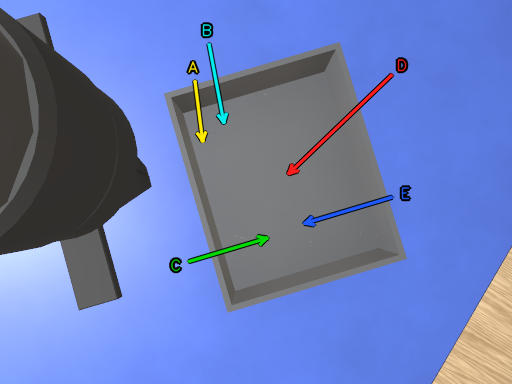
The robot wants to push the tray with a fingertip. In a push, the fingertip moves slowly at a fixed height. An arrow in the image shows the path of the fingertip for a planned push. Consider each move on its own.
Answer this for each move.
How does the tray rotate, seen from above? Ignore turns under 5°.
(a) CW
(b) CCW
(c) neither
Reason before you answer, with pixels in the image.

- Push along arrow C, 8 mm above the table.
Center of mass: (281, 178)
Path: (189, 261) to (266, 238)
Looking along the push, its line passes 40 mm right of the center of mass.
Pushing on the right turns it counterclockwise.
Answer: b

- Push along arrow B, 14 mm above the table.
Center of mass: (281, 178)
Path: (209, 44) to (223, 122)
Looking along the push, its line passes 35 mm right of the center of mass.
Pushing on the right turns it counterclockwise.
Answer: b

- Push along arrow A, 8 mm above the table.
Center of mass: (281, 178)
Path: (195, 81) to (202, 140)
Looking along the push, its line passes 56 mm right of the center of mass.
Pushing on the right turns it counterclockwise.
Answer: b
